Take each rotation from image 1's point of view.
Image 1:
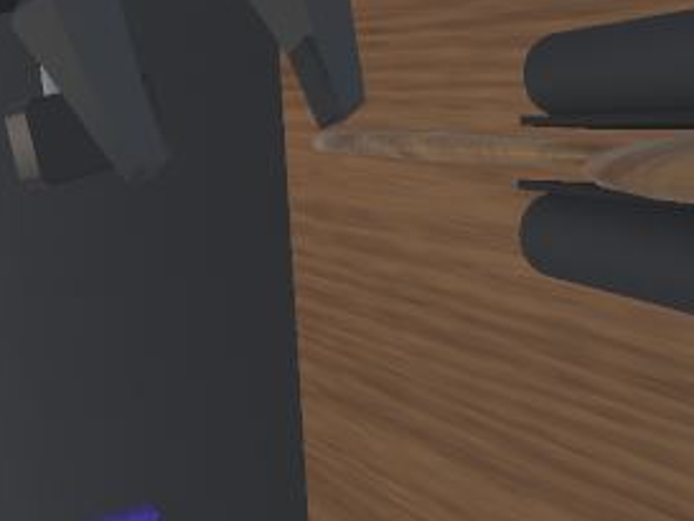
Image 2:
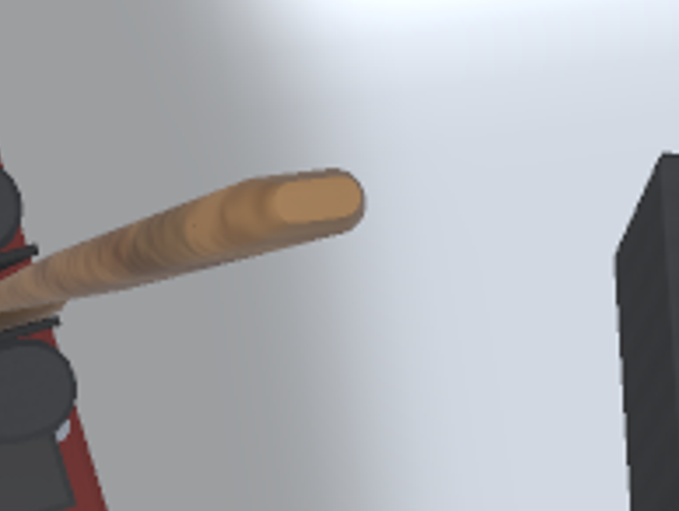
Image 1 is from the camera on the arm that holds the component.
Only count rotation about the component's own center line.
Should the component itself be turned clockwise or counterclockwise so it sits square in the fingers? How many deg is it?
8 degrees clockwise

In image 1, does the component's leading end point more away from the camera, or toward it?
Away
